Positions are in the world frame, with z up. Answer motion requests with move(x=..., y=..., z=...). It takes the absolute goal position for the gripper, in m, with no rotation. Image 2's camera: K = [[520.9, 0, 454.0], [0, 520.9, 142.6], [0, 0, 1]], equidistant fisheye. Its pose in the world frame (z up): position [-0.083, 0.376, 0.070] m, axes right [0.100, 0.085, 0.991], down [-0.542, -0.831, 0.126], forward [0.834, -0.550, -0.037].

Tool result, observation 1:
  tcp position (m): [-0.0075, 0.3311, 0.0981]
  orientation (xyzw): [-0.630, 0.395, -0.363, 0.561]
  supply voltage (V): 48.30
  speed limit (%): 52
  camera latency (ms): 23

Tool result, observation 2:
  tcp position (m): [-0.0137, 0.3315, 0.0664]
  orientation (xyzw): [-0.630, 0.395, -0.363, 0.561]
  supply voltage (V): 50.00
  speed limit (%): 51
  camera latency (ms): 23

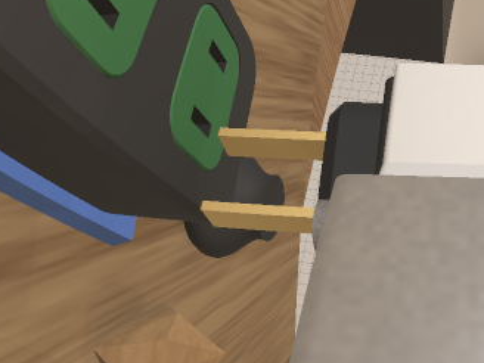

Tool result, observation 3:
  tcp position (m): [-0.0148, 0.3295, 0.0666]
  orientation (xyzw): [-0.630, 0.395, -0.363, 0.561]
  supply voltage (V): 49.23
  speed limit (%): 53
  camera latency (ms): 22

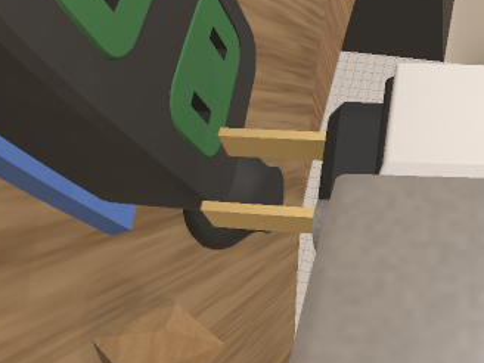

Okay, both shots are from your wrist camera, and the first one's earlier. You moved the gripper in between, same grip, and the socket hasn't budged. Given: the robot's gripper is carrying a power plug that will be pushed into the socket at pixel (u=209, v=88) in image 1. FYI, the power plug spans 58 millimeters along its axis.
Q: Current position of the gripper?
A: [-0.0148, 0.3295, 0.0666]
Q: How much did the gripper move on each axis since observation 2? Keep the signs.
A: [-0.0011, -0.0020, 0.0002]
